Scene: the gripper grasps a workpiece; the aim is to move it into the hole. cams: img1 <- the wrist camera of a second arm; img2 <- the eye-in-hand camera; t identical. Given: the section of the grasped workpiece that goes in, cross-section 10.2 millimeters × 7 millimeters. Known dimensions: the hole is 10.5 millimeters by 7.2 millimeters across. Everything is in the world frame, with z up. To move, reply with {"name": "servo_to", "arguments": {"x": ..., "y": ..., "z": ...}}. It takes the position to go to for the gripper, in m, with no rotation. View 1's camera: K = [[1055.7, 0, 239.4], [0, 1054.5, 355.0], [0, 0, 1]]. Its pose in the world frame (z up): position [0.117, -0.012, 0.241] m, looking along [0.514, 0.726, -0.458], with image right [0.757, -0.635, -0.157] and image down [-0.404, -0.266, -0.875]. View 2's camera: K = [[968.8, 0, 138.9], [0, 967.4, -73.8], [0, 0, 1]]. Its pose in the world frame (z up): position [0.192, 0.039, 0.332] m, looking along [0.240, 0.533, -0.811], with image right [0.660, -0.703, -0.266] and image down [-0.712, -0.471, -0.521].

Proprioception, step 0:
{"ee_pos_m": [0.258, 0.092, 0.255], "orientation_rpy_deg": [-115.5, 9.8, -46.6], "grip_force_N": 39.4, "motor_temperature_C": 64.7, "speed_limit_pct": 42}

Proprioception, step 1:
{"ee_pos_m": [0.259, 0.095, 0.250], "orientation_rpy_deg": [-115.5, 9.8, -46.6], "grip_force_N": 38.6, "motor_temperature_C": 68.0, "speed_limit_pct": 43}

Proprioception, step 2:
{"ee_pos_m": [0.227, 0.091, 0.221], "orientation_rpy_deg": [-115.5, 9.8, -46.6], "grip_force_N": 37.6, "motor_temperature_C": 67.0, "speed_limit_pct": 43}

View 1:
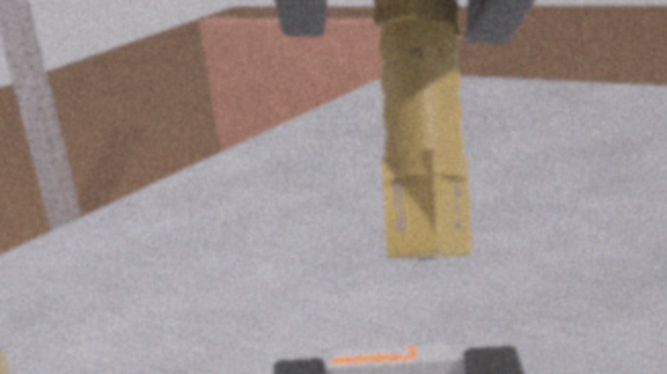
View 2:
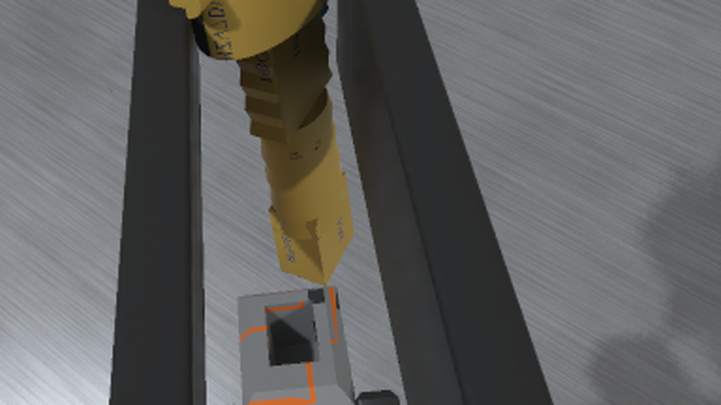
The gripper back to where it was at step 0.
{"name": "servo_to", "arguments": {"x": 0.258, "y": 0.092, "z": 0.255}}
